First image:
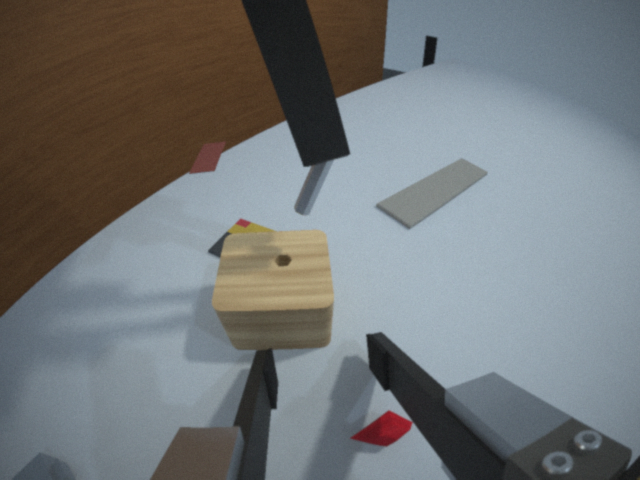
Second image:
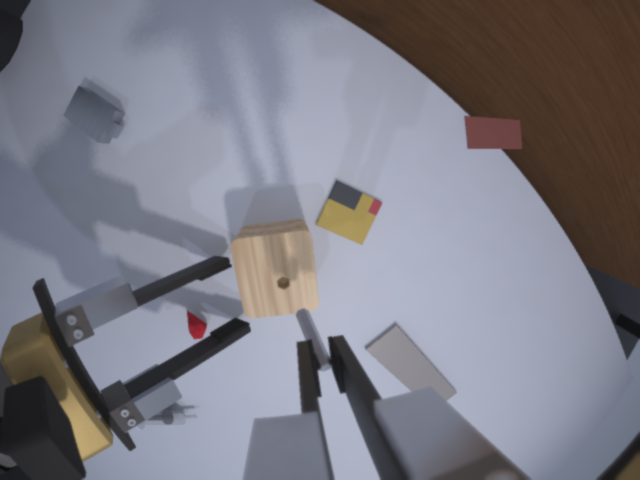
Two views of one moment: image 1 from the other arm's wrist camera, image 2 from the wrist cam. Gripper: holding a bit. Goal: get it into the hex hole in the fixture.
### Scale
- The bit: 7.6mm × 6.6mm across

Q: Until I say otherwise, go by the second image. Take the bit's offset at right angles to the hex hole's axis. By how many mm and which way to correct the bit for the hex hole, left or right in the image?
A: 9 mm left
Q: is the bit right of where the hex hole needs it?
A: yes
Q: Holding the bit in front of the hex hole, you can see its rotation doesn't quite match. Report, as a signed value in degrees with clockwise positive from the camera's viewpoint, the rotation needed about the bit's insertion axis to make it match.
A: -22 degrees
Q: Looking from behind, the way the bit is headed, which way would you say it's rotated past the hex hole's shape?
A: Clockwise.
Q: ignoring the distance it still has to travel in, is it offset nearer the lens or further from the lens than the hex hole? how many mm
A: further from the lens, 9 mm
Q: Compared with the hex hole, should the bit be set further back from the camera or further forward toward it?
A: Further forward
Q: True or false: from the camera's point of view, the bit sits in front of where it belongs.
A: False
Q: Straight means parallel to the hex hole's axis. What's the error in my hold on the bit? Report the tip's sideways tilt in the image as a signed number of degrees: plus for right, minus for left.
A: -13°
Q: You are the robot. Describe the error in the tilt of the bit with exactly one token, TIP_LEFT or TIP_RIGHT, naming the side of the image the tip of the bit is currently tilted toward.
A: TIP_LEFT
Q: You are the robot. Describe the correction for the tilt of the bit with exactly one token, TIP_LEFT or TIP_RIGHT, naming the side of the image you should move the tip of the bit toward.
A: TIP_RIGHT
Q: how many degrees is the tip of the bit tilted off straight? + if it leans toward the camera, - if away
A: +24°
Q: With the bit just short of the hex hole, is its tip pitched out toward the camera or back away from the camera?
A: Out toward the camera
